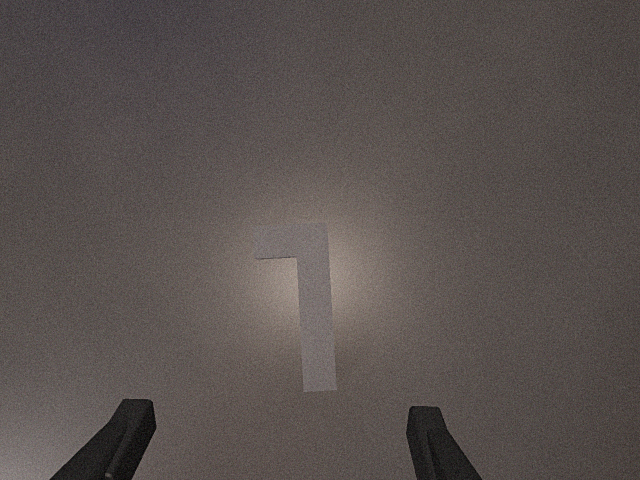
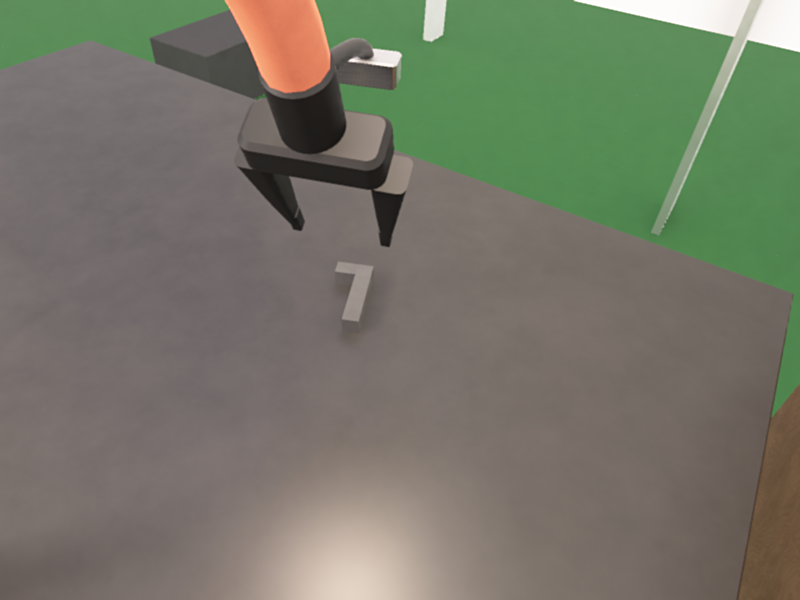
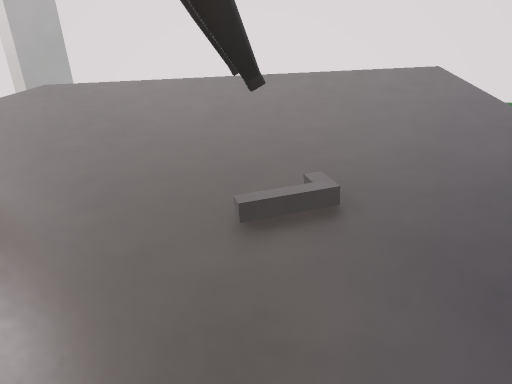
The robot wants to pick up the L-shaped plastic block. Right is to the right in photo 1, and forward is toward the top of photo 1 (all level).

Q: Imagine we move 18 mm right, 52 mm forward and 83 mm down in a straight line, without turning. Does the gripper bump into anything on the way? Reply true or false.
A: false
